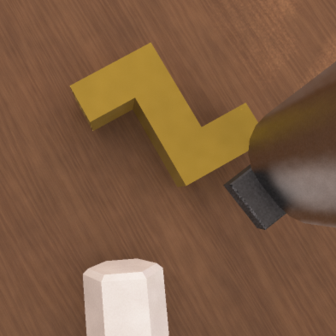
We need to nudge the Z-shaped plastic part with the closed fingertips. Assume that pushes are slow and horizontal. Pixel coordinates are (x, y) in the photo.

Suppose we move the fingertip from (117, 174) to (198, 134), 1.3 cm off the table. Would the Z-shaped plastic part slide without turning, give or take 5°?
No.
